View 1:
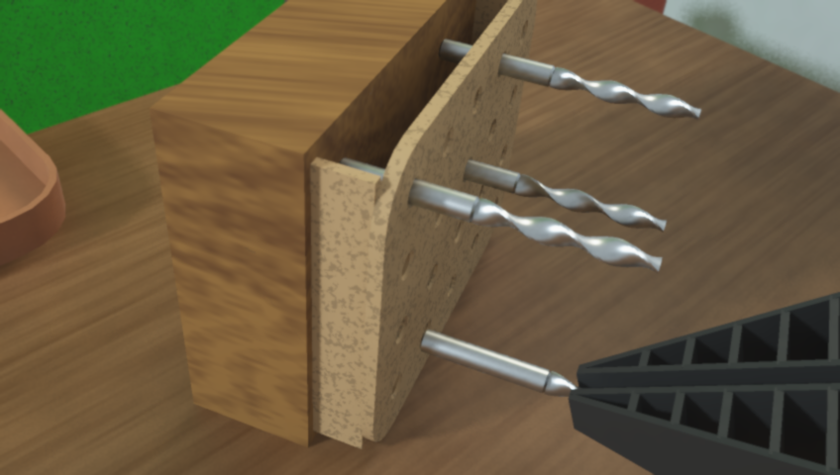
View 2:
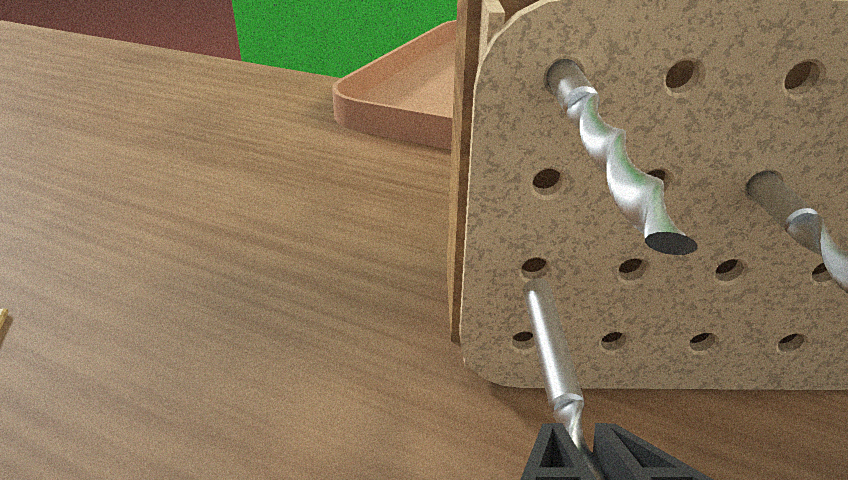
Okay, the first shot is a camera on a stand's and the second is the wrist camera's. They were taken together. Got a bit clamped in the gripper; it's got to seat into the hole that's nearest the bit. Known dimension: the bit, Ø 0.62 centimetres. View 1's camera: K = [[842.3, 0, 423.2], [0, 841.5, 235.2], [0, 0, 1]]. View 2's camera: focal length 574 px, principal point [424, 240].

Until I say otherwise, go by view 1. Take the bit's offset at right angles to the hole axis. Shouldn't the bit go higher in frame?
Yes
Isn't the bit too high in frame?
No
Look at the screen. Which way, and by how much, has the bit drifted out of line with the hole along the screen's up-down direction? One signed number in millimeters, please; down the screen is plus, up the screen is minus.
+0.6 mm
